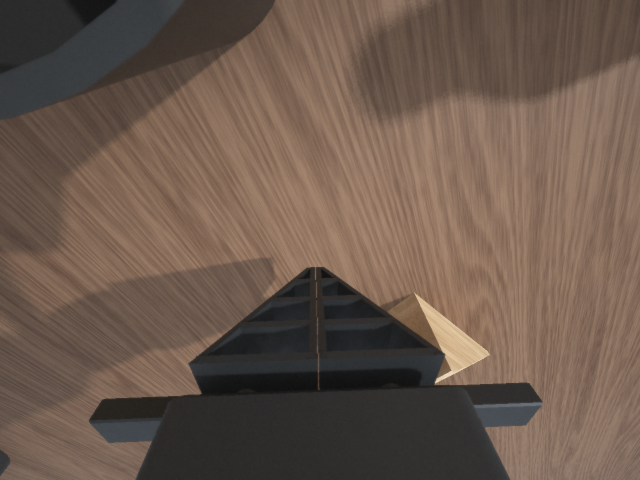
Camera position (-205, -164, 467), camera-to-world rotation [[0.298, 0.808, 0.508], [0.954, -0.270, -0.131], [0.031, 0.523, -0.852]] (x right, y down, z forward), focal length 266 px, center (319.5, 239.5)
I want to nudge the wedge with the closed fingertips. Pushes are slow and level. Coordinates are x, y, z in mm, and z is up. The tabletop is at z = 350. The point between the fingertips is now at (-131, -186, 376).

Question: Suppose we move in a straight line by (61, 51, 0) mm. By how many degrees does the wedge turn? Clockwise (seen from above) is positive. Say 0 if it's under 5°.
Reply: 20

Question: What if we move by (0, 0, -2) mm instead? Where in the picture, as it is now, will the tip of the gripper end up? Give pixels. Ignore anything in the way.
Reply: (315, 277)

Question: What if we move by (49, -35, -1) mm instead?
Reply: (283, 358)
